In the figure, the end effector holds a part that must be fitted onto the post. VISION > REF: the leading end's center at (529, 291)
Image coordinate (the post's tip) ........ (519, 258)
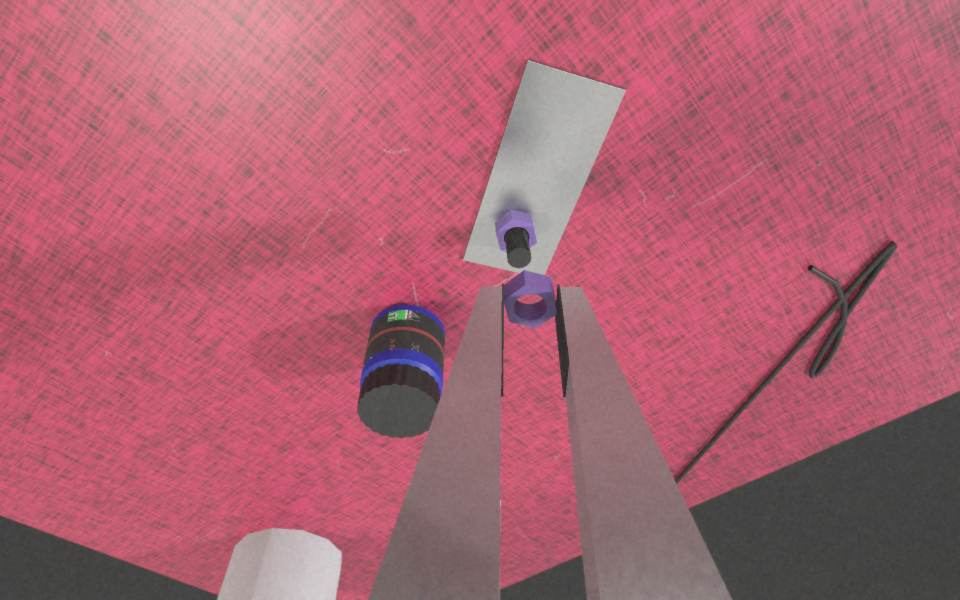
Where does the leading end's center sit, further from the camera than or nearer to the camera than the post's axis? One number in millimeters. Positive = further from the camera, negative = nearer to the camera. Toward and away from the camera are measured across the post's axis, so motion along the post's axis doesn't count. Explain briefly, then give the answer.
Leading end at (529, 291), post at (519, 258)
Gap along the axis ≈ 38.0 mm
Pushed straight on, it lands at (520, 231)
Its miss has a component of 26.5 px nearer to the camera
Scale that way ≈ 2.13 px/mm
Offset = 26.5 / 2.13 = 12.4 mm
Answer: -12.4

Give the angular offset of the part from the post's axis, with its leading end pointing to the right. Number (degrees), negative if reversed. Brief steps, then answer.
Leading end at (529, 291)
10 mm back along its center line: (530, 310)
If it were straight, that would be at (532, 310)
The difference has a component of 1.7 px to the left
At about 3.13 px/mm, that's 1.7 / 3.13 = 0.5 mm
Its tail end leans asin(0.5 / 10) = 3° that way, so its leading end points to the right
Answer: 3

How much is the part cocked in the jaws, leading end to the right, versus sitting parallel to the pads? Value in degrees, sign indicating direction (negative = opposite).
0

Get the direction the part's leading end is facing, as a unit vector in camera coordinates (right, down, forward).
[0.03, -0.62, 0.78]

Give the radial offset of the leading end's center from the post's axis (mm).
12.6 mm
